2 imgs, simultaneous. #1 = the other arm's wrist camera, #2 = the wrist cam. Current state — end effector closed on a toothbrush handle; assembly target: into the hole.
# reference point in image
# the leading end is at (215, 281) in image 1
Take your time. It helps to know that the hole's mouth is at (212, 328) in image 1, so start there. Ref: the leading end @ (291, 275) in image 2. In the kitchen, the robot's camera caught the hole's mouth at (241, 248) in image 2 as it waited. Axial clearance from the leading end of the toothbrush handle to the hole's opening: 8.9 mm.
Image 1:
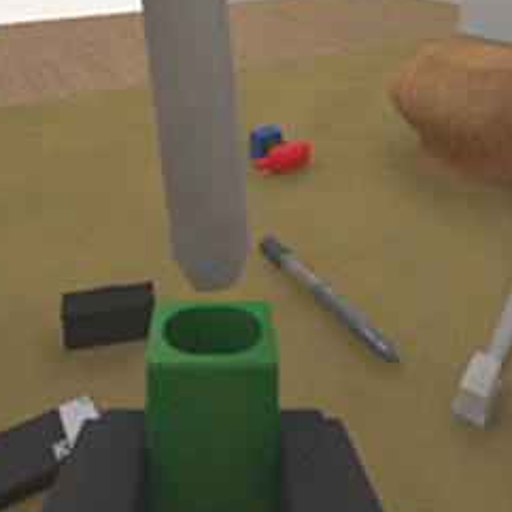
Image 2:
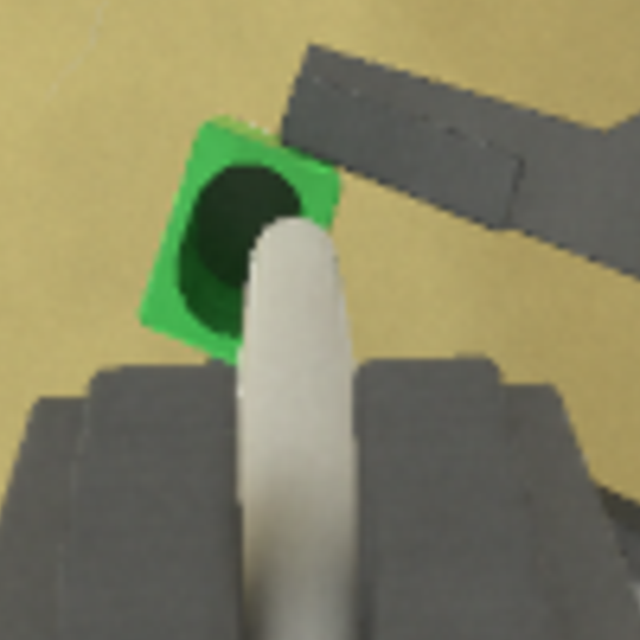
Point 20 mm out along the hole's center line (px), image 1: (212, 177)
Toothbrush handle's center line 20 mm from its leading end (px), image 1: (197, 116)
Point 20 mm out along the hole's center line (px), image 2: (237, 274)
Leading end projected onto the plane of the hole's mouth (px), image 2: (290, 263)
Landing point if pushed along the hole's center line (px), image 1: (215, 350)
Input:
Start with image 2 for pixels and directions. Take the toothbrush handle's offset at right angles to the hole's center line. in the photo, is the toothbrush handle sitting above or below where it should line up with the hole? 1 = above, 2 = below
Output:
2
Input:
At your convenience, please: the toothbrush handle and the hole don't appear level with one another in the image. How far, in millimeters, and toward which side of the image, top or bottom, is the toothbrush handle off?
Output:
Toward the bottom, 1.1 mm
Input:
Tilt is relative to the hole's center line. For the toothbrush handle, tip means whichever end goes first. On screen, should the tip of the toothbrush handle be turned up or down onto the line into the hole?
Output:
down
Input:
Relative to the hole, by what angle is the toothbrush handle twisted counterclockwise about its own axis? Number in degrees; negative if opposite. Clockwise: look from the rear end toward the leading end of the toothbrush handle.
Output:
9
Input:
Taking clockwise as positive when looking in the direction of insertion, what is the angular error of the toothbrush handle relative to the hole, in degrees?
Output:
-9°
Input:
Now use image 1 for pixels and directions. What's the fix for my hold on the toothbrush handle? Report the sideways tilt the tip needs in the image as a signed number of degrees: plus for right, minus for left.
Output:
-6°
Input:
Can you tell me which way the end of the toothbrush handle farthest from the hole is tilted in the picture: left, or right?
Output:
Left
